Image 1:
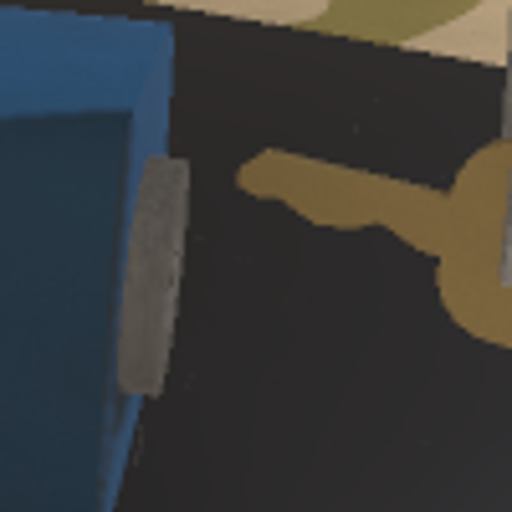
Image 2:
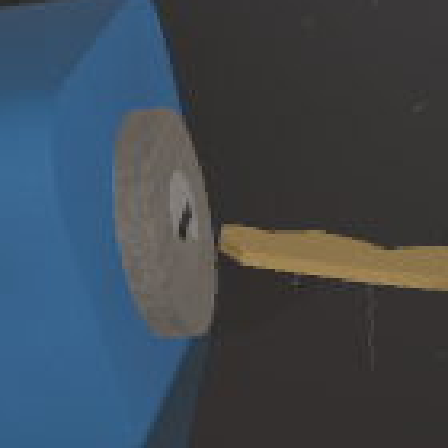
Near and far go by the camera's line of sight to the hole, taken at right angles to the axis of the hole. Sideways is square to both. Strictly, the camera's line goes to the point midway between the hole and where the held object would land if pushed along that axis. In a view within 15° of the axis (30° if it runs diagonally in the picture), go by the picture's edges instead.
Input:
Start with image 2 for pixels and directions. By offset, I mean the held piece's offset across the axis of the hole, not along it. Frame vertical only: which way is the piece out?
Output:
Toward the bottom

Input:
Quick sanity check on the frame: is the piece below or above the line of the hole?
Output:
Below

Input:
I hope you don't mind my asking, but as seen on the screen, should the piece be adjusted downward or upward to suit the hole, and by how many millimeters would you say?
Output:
Upward, 2.6 mm

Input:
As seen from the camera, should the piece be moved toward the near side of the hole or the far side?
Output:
far

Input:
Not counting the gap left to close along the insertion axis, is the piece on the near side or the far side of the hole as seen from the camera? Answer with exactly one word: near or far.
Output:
near

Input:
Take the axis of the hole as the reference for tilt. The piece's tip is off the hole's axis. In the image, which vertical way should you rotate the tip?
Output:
Down
